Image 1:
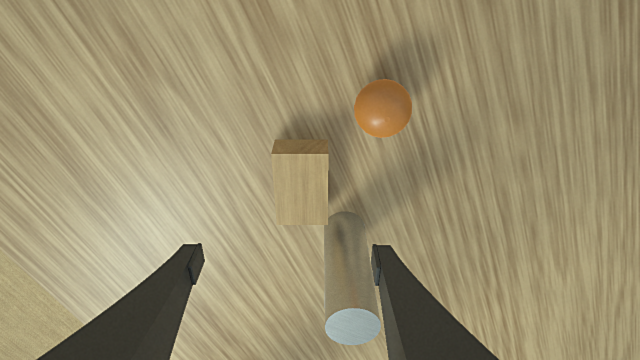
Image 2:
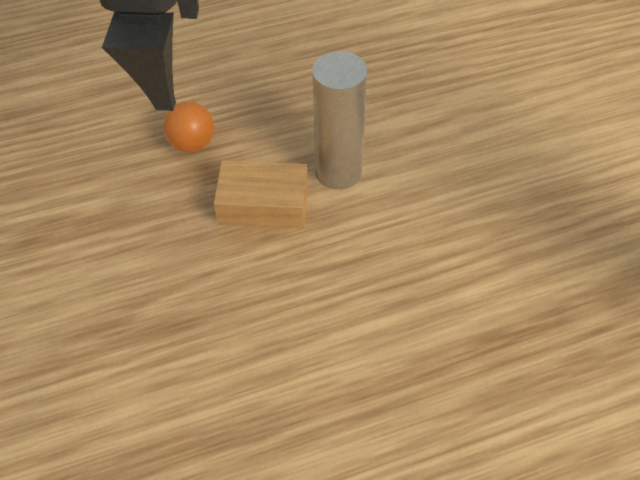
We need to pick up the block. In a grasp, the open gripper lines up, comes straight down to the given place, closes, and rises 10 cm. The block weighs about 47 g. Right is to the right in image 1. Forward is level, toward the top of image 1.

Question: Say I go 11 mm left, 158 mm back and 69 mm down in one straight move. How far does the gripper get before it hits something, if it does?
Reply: About 97 mm
